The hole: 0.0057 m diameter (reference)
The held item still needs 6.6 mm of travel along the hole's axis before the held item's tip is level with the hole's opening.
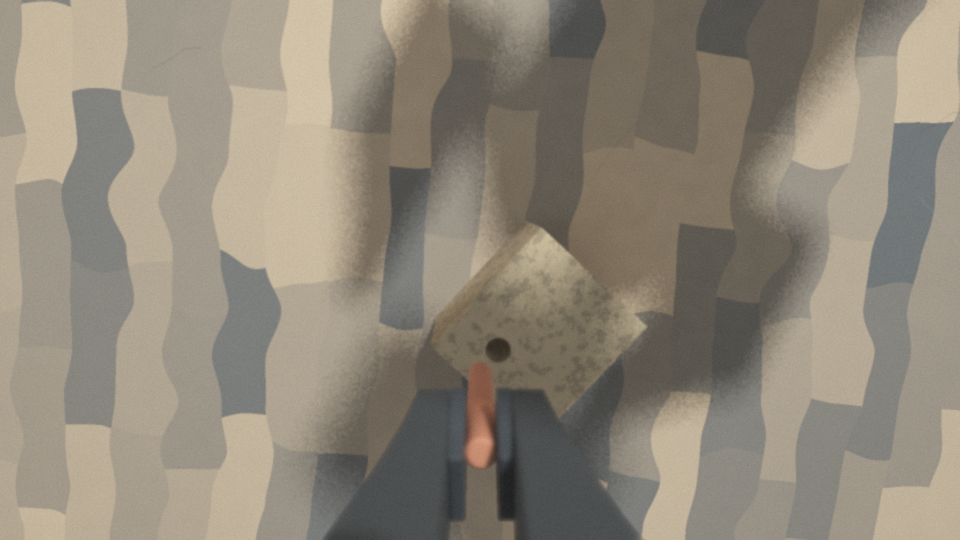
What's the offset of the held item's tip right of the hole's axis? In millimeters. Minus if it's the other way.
-5

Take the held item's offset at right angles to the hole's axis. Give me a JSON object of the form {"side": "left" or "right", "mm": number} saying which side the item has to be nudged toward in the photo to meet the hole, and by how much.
{"side": "right", "mm": 5}

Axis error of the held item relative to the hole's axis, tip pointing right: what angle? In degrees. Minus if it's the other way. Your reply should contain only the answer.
+2

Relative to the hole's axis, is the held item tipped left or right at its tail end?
Left

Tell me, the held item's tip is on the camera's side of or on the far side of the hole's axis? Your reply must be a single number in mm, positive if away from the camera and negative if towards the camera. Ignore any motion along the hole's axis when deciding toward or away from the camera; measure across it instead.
+2

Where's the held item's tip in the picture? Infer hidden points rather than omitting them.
x=480, y=372

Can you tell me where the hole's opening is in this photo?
x=498, y=350

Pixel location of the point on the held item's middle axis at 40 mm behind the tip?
x=481, y=449

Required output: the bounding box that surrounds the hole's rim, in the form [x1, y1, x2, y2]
[485, 337, 510, 362]

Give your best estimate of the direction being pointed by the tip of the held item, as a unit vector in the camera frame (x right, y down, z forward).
[0.01, -0.12, 0.99]

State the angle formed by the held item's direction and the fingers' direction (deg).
23°

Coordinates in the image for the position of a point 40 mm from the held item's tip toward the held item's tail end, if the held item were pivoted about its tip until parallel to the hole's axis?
x=489, y=448

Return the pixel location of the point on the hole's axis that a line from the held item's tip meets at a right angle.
x=500, y=357

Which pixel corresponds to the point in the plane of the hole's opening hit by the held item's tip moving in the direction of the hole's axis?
x=479, y=364
